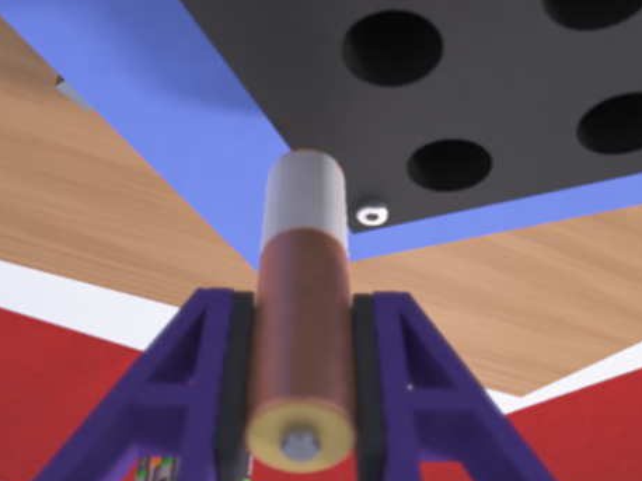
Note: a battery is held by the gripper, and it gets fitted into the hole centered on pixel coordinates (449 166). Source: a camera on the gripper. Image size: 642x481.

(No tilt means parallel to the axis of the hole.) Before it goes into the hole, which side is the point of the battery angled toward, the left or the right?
It's angled toward the left.

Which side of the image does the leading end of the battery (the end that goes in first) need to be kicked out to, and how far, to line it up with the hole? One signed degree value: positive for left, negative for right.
-4.0°

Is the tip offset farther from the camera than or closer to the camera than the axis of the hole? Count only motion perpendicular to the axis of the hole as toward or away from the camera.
closer

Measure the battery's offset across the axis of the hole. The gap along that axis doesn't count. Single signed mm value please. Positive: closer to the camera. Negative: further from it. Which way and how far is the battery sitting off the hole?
3.9

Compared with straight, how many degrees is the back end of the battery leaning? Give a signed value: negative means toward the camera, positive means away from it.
-20.3°

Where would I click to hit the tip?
(305, 181)

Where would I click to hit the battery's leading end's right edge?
(342, 179)

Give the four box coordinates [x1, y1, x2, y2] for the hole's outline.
[406, 138, 492, 192]

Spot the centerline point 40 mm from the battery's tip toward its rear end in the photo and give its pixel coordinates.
(301, 405)

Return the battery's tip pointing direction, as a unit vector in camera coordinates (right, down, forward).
[0.00, -0.59, 0.80]

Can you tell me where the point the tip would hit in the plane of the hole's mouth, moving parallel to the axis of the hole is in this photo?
(307, 150)
